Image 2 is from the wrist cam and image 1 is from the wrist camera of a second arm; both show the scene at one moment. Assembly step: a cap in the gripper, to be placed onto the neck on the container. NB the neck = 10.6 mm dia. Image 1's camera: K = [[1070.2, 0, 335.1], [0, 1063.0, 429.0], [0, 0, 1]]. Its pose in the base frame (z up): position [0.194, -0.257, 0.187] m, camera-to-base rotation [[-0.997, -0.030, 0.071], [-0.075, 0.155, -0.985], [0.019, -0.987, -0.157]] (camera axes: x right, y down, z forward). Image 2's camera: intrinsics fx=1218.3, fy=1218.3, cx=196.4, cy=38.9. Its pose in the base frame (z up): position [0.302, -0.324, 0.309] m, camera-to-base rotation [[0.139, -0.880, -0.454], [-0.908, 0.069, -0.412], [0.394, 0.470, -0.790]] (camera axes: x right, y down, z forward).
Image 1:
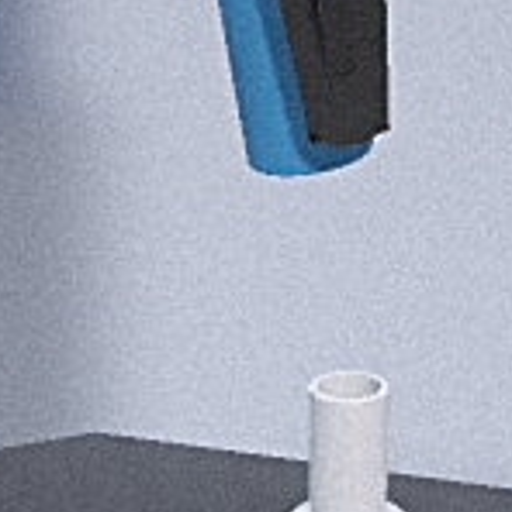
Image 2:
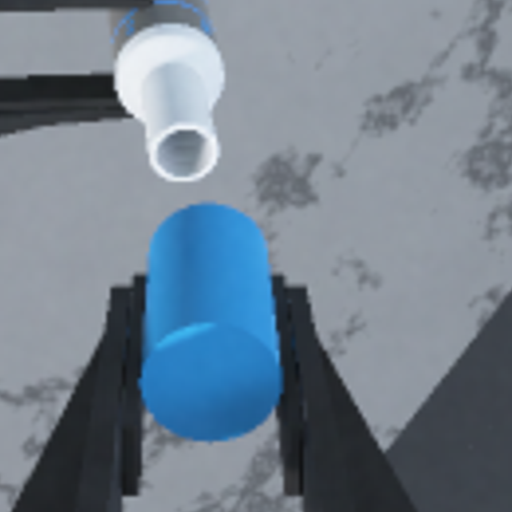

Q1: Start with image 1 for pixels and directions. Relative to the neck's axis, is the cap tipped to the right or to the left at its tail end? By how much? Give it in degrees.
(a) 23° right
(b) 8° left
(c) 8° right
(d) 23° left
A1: b
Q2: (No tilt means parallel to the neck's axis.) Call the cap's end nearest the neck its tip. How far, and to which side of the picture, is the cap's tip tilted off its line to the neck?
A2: 8° to the right
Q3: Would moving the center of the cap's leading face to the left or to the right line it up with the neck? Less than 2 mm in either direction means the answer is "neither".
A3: right
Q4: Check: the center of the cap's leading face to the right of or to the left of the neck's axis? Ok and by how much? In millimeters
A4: left, 5 mm
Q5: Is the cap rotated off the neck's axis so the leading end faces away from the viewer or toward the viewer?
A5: away
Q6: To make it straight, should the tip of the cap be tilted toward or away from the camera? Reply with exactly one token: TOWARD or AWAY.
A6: TOWARD
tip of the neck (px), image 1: (349, 385)
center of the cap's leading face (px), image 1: (310, 154)
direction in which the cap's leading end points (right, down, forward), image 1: [0.13, 0.83, 0.53]
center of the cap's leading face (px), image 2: (208, 254)
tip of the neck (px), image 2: (184, 153)
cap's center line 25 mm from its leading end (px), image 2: (210, 373)
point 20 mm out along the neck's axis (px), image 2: (199, 234)
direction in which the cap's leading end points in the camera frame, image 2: [0.00, -0.35, 0.94]
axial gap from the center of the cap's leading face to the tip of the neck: 31 mm
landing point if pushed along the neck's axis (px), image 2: (183, 126)
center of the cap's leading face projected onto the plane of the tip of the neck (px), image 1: (312, 386)
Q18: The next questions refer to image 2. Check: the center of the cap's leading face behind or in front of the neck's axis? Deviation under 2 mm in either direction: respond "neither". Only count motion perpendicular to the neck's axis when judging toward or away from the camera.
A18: in front
